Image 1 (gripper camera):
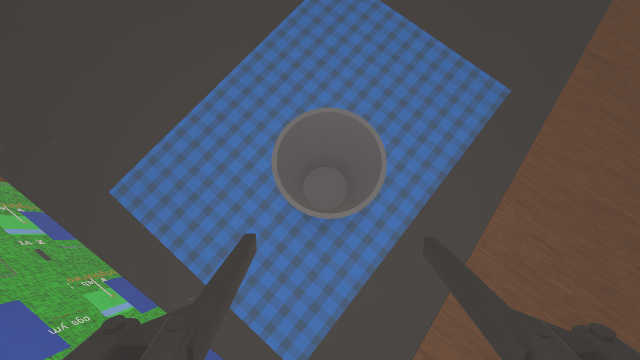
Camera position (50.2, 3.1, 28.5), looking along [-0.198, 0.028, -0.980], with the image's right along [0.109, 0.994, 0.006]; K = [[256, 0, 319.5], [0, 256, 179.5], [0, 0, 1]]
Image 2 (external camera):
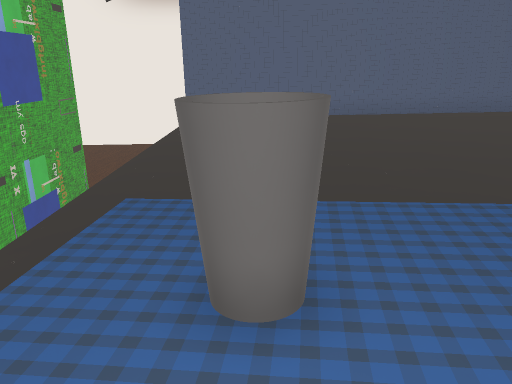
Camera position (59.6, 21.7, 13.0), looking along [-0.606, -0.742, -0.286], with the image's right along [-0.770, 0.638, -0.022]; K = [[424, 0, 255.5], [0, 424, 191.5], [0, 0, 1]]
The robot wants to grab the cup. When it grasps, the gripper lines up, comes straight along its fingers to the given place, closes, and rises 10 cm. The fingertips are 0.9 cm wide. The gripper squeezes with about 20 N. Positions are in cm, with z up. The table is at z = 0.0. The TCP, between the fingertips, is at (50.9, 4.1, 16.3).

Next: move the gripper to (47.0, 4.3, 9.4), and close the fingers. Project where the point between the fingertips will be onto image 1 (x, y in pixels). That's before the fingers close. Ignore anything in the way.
(328, 187)

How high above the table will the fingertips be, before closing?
9.4 cm

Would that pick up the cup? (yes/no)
yes
